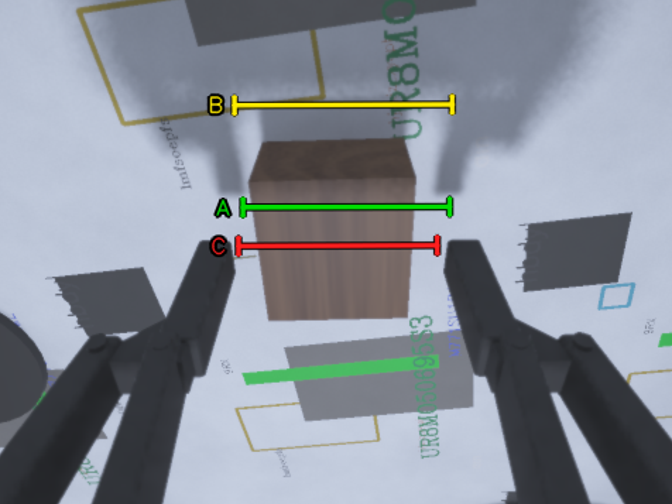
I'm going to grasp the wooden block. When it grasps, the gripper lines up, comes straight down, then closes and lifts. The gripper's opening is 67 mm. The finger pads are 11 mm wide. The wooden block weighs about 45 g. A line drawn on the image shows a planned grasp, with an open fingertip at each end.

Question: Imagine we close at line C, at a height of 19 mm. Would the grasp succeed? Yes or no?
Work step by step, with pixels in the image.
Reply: Open fingertips: [238, 246] and [437, 245]
Way in: clear.
The fingers overlap it by 9 mm from their tips.
Width at the pads: 47 mm
Once gripped, the pads press on it head-on.
Weight: about 45 g
Center of mass: [335, 230], 3 mm horizontally from the middle of where it's gripped
The pads can hold that.
Answer: Yes
